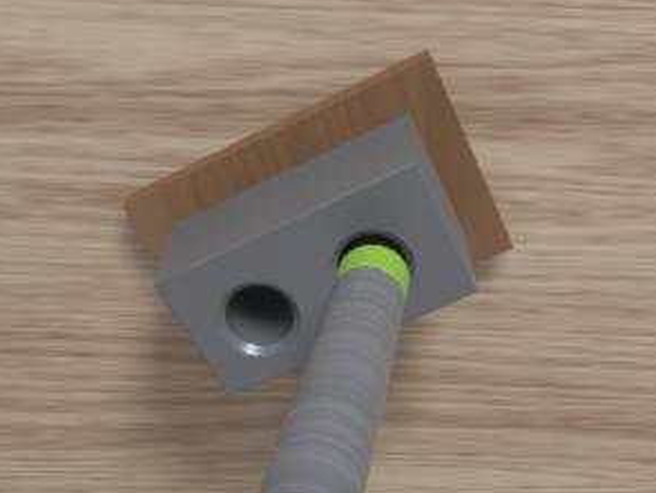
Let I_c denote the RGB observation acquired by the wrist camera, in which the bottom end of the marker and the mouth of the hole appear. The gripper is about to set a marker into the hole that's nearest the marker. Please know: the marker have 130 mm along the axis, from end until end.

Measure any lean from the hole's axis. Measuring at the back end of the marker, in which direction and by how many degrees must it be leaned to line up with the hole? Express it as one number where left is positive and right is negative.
-8°

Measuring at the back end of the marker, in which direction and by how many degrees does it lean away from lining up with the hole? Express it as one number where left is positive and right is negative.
+8°

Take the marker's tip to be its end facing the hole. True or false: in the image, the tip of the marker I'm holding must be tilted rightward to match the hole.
False

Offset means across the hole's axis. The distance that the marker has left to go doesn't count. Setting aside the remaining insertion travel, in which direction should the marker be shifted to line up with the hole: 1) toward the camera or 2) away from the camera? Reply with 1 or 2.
2

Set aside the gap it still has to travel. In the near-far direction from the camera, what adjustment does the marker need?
Move it farther from the camera.
